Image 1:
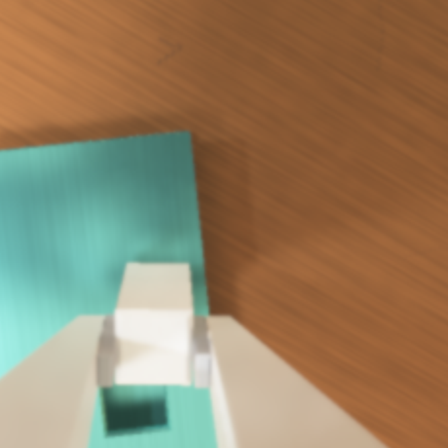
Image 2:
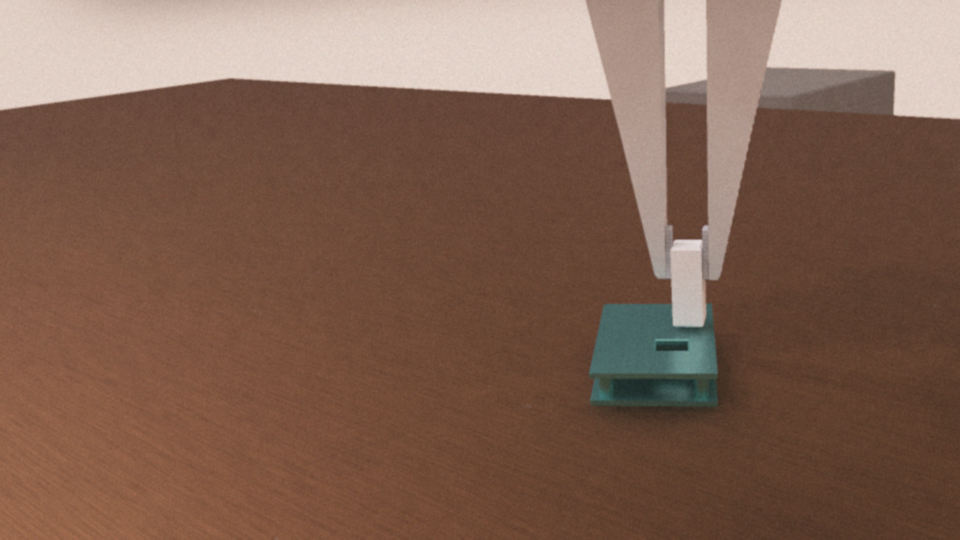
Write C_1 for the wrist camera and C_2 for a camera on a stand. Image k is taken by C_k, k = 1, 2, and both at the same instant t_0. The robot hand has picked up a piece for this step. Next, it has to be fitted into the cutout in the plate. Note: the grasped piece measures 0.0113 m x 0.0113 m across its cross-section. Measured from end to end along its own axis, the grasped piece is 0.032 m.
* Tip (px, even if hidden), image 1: [157, 292]
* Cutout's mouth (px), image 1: [134, 401]
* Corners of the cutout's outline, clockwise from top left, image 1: [100, 374], [161, 368], [168, 428], [106, 434]
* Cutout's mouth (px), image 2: [671, 344]
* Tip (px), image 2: [689, 322]
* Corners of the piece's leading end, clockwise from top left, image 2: [678, 317], [703, 317], [701, 327], [675, 326]
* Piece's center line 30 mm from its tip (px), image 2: [687, 248]
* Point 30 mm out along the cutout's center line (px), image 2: [670, 267]
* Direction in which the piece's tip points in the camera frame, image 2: [0.09, 0.94, 0.32]
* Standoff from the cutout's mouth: 1.8 mm
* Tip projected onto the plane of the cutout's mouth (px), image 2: [689, 326]
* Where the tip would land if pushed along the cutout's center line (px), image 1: [157, 290]
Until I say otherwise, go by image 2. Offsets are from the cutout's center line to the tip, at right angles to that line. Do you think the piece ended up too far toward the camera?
No
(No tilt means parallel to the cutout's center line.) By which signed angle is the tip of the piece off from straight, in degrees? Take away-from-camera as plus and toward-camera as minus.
+3°
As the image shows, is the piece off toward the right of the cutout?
Yes
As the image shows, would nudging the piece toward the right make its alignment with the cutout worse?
Yes
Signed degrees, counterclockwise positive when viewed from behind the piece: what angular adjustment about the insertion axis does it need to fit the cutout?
+7
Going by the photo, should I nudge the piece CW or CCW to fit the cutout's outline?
Nudge it 7° CCW.
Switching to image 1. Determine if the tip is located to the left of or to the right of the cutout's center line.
Right
